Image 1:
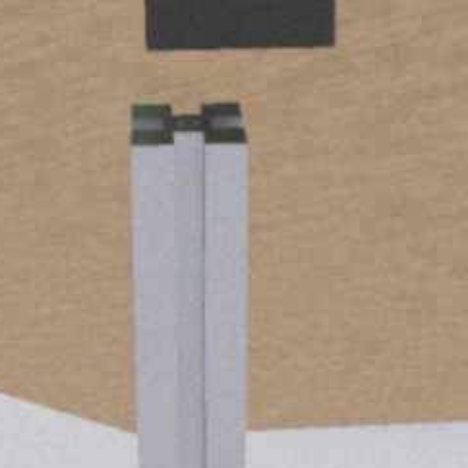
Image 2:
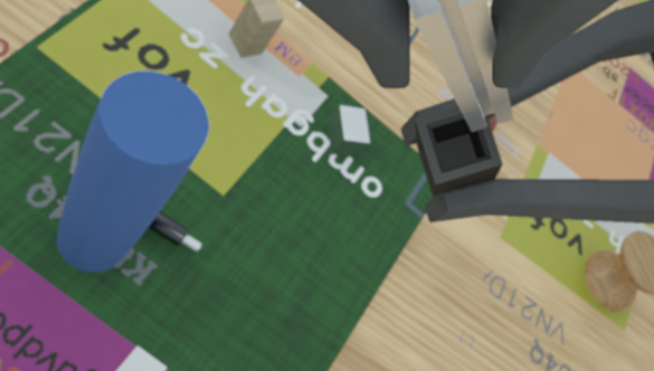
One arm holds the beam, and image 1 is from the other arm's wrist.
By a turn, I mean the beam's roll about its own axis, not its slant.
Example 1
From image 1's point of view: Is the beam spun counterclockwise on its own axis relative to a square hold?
No
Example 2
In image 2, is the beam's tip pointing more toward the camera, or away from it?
Away
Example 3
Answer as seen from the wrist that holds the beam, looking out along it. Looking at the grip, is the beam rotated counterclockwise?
Yes
